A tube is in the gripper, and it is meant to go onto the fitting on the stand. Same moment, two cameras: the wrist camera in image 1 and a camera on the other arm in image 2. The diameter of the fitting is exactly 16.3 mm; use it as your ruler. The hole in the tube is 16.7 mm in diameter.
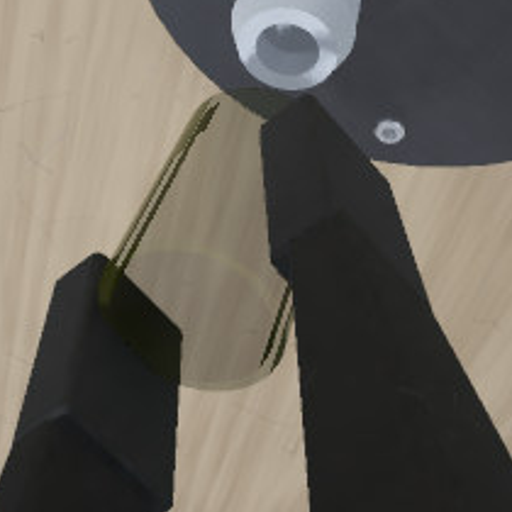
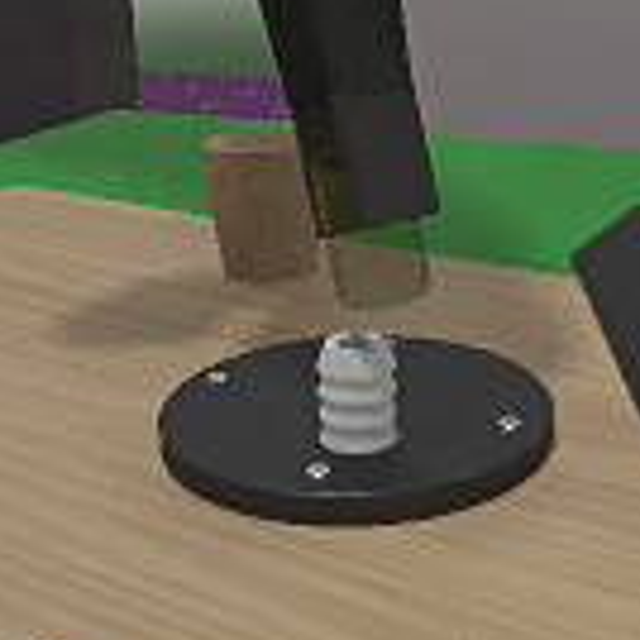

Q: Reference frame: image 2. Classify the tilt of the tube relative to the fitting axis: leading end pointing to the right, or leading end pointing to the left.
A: Right
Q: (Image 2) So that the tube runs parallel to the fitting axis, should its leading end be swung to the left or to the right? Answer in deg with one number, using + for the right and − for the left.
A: -8
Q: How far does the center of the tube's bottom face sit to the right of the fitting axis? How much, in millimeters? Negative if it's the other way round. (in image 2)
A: 6.2
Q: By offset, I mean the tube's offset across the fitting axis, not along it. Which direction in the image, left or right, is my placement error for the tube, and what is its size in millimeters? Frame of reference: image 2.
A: Right, 6.2 mm
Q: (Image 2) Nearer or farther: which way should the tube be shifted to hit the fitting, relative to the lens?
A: Farther
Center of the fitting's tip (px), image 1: [287, 50]
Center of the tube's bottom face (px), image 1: [260, 154]
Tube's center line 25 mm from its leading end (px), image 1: [199, 295]
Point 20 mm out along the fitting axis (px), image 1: [260, 156]
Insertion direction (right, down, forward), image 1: [0.20, -0.56, 0.80]
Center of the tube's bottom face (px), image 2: [384, 292]
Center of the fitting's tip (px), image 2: [355, 342]
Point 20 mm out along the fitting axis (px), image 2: [352, 248]
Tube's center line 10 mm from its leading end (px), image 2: [376, 245]
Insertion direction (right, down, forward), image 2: [0.04, 0.96, 0.28]
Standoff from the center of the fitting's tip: 11.9 mm
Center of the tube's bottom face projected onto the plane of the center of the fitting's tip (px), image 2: [386, 348]
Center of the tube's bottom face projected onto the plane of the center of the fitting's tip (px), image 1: [275, 93]
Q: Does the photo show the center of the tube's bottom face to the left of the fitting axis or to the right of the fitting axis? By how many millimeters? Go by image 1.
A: Left, 0.1 mm
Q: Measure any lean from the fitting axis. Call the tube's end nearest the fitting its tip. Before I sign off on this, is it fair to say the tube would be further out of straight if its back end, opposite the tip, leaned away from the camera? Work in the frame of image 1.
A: No
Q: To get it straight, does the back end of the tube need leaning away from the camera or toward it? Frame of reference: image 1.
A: Away from the camera
